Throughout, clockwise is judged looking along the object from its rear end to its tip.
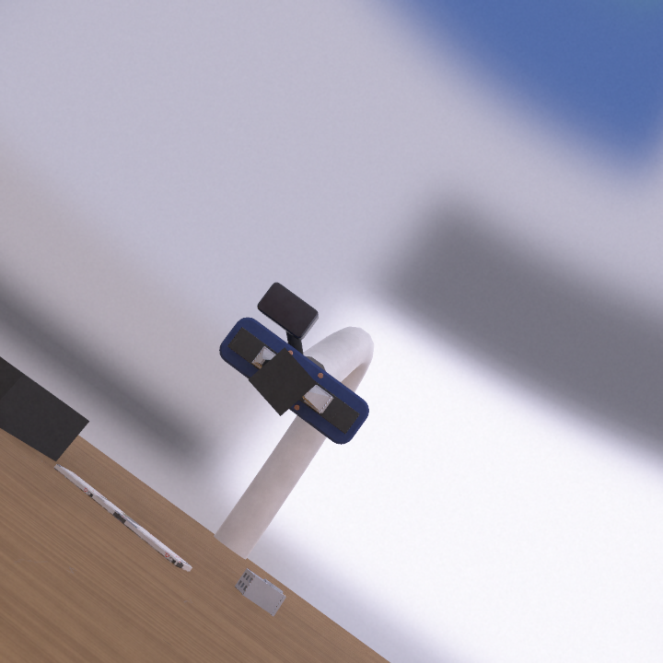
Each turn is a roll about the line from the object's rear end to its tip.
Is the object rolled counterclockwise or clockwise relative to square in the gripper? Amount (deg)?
12° counterclockwise
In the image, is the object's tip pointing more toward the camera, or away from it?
toward
